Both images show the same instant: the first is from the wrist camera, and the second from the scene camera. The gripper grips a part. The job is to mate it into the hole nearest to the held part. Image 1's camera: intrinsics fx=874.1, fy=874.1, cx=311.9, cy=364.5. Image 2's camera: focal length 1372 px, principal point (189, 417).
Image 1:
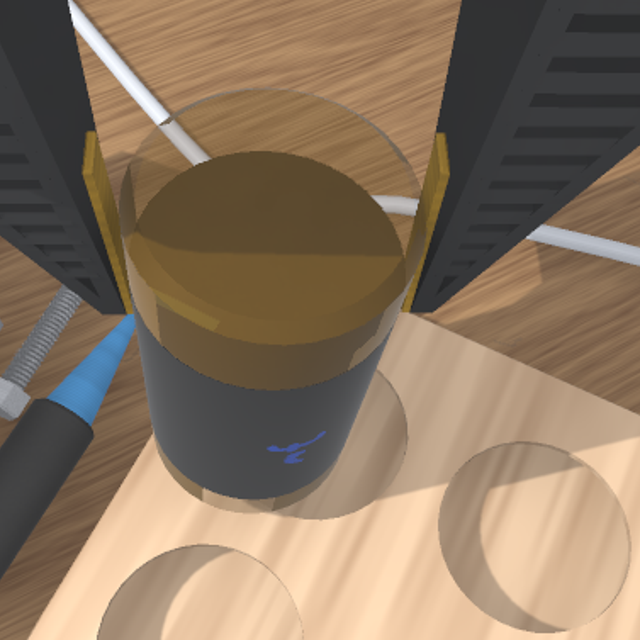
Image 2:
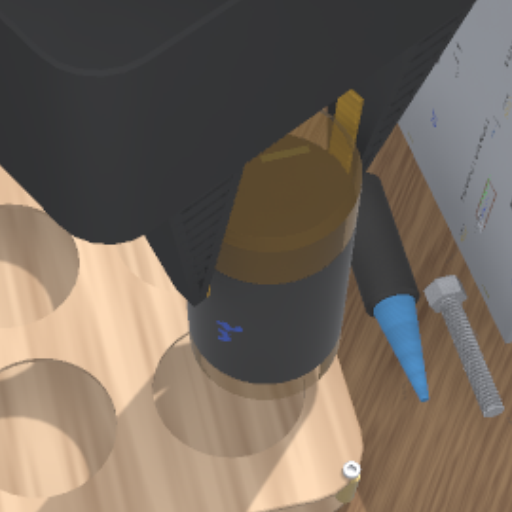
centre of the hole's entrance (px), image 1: (315, 428)
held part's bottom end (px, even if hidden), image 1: (250, 423)
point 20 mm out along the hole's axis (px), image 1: (320, 390)
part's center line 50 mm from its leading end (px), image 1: (265, 296)
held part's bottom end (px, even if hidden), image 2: (264, 335)
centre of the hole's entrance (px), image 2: (229, 388)
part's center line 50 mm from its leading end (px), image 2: (267, 229)
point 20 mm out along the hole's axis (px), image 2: (232, 349)
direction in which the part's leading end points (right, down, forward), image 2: [0.04, 0.40, 0.92]
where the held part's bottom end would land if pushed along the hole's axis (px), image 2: (262, 352)
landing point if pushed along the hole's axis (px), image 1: (251, 439)

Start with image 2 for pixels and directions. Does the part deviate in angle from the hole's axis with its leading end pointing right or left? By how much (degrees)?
right, 3°

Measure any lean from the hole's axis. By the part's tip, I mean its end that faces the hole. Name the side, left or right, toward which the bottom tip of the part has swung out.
right

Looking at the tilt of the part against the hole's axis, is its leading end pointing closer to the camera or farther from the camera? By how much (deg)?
farther, 3°

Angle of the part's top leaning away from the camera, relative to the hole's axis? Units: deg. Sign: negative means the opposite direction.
-3

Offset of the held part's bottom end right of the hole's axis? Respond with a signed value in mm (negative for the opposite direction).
7

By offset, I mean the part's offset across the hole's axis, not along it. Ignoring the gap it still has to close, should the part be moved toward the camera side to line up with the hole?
Yes
